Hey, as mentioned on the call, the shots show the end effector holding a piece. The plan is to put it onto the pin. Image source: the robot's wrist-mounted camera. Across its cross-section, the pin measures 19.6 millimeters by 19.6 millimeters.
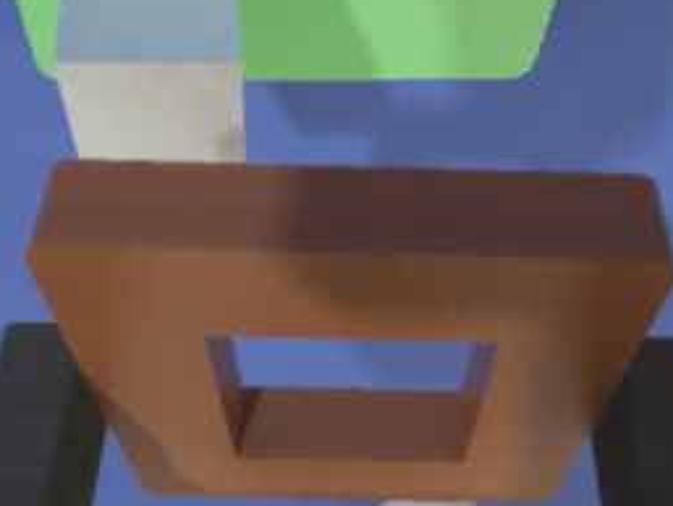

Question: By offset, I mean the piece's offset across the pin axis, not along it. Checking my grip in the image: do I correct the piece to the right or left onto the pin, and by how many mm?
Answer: Left, 19.5 mm
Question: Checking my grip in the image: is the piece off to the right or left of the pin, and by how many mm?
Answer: Right, 19.5 mm
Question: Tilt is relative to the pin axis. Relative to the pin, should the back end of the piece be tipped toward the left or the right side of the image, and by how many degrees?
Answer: Toward the right side, 7 degrees
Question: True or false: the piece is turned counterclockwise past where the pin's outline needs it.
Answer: True
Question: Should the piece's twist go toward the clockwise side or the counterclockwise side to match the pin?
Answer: clockwise
